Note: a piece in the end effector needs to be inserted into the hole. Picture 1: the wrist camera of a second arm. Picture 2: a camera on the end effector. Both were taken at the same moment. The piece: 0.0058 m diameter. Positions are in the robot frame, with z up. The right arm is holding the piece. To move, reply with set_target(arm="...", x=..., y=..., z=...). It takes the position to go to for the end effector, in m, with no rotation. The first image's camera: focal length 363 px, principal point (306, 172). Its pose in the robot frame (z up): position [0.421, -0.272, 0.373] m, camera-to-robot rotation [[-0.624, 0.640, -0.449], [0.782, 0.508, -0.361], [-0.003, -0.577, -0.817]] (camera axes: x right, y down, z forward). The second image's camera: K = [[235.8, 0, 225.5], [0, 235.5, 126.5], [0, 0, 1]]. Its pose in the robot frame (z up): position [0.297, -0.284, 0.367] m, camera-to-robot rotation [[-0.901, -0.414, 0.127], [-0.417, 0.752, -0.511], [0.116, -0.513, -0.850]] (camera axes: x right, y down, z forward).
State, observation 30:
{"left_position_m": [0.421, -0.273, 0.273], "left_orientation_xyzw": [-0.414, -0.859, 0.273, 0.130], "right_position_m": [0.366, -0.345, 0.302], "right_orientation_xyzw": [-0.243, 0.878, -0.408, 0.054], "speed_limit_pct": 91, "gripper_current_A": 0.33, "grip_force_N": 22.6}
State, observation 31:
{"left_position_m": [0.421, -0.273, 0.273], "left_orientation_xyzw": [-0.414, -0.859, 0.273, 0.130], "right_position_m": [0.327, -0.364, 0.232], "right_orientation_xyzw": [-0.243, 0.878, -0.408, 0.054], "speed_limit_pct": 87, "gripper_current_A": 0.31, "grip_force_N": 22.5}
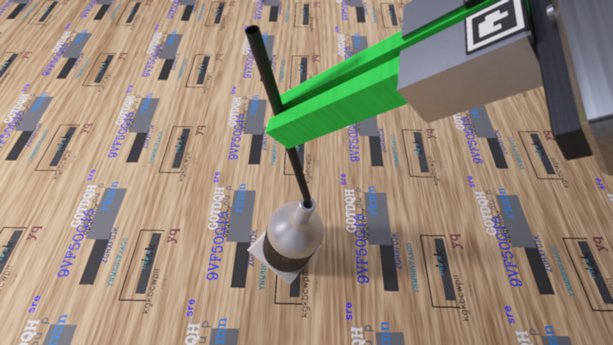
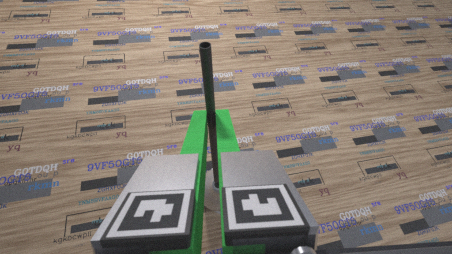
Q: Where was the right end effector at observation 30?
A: [0.366, -0.345, 0.302]

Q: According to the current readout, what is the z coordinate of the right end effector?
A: 0.232

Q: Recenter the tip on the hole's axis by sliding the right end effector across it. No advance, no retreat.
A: set_target(arm="right", x=0.325, y=-0.362, z=0.232)
